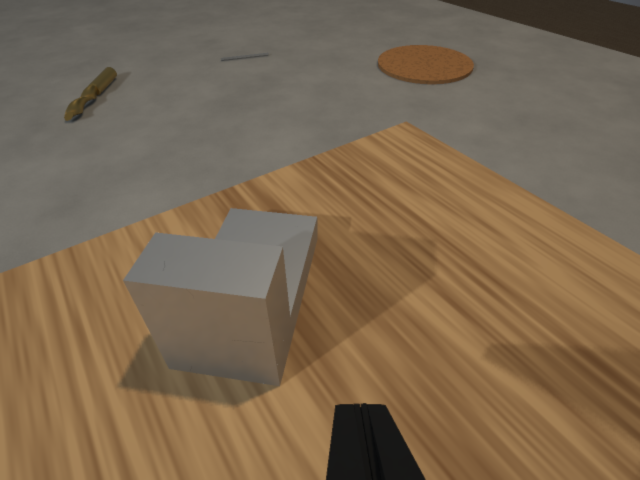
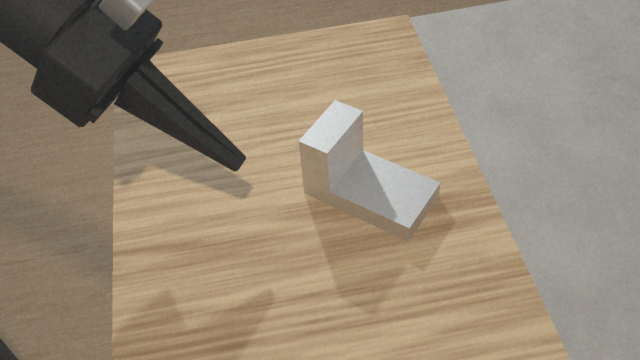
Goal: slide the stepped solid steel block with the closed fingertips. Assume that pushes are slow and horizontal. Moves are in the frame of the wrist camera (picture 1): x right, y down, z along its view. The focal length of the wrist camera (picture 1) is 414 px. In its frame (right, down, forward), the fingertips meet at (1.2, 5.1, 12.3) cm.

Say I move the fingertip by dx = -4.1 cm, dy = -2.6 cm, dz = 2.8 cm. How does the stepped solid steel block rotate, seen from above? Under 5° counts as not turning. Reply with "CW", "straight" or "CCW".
straight

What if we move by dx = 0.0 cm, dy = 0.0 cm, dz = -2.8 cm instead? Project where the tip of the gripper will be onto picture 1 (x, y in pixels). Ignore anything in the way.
(371, 461)

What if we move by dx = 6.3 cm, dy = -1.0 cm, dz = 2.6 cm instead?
(528, 353)

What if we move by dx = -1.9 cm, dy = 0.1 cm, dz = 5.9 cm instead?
(304, 356)

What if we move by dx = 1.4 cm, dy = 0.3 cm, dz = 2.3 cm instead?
(392, 392)
